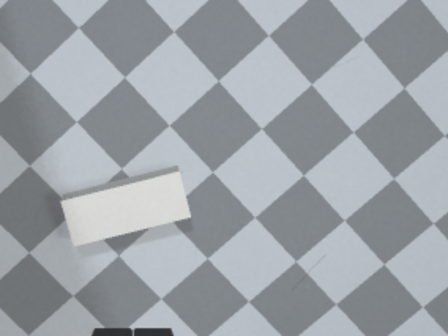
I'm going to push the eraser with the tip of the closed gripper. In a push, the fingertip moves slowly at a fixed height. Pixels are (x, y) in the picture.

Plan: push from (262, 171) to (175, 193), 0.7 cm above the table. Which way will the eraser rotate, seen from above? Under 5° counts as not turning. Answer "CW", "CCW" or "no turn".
no turn
